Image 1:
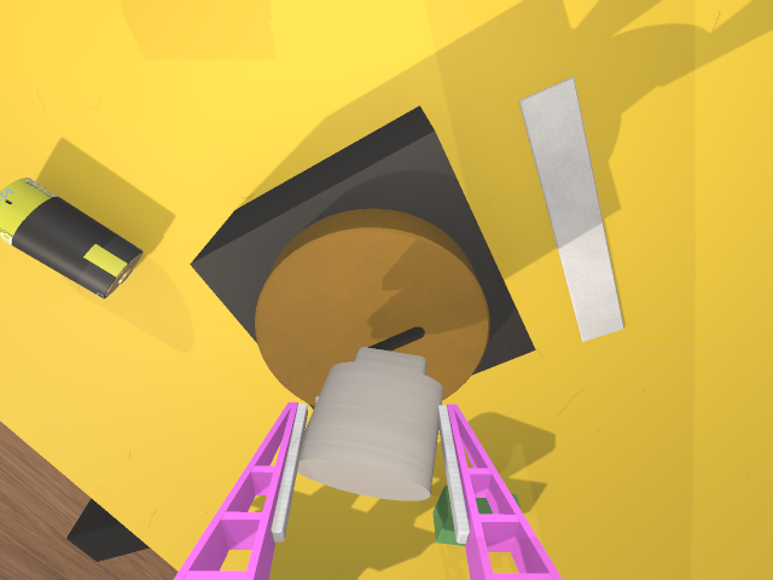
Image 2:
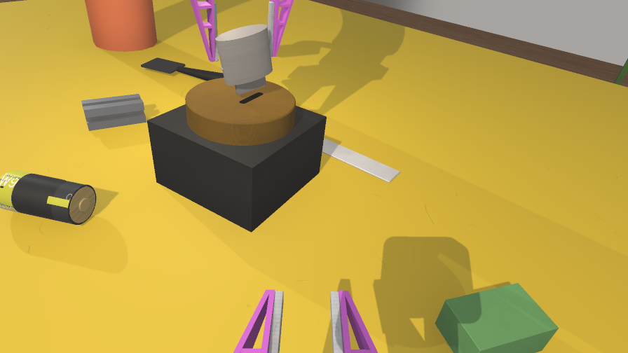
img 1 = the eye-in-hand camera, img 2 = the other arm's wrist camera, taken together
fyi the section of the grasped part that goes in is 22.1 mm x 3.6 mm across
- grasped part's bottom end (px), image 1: [392, 355]
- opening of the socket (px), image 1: [391, 344]
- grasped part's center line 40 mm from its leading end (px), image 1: [360, 474]
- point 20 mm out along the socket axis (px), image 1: [393, 387]
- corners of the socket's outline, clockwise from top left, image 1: [356, 352], [420, 324], [427, 335], [364, 362]
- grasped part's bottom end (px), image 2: [251, 89]
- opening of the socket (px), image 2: [251, 97]
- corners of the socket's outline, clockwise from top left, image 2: [237, 102], [258, 91], [264, 93], [243, 104]
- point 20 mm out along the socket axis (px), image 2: [251, 70]
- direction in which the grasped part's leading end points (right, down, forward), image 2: [0.03, 0.68, 0.73]
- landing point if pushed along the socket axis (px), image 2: [251, 97]
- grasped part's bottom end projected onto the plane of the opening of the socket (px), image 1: [391, 343]

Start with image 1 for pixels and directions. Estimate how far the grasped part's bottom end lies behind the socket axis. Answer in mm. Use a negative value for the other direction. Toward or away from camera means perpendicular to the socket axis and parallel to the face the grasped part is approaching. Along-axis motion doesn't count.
0

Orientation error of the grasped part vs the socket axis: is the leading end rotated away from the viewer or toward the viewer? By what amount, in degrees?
toward, 6°

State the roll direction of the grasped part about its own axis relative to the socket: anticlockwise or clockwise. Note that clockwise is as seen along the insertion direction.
clockwise

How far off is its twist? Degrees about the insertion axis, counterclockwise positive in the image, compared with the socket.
-30

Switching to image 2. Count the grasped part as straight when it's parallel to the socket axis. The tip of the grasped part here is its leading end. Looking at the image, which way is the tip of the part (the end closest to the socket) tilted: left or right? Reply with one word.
right
